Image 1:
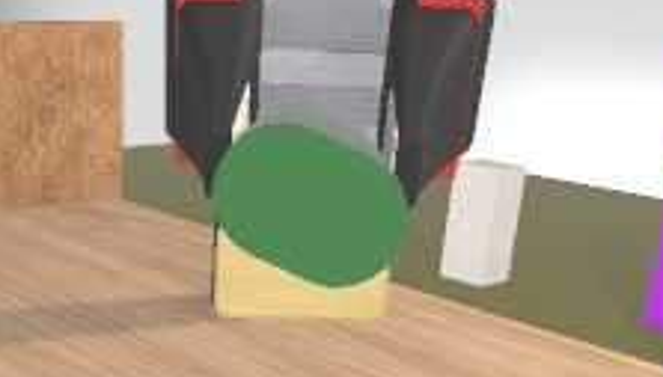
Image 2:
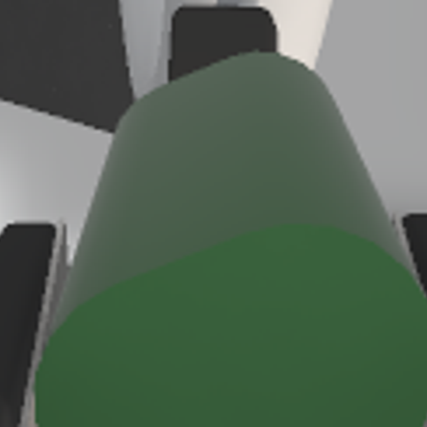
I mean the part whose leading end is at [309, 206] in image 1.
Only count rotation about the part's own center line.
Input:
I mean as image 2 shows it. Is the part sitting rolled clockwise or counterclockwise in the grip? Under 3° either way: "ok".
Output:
Counterclockwise
